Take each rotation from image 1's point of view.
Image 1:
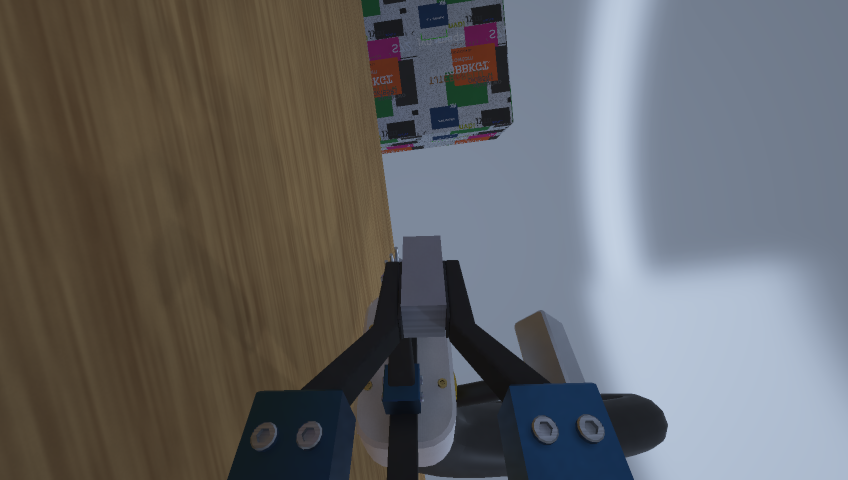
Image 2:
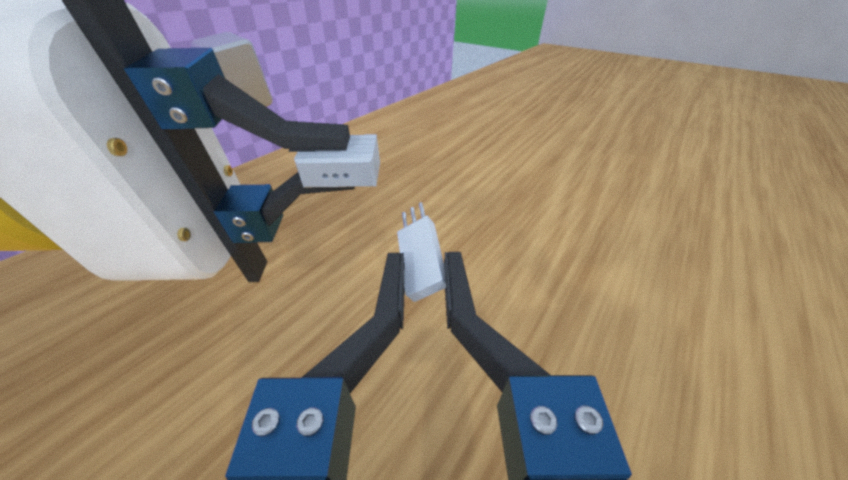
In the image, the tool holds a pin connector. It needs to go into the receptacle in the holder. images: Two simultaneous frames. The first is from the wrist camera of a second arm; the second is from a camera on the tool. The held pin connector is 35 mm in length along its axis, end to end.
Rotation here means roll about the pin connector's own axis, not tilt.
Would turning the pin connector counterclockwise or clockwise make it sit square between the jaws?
counterclockwise
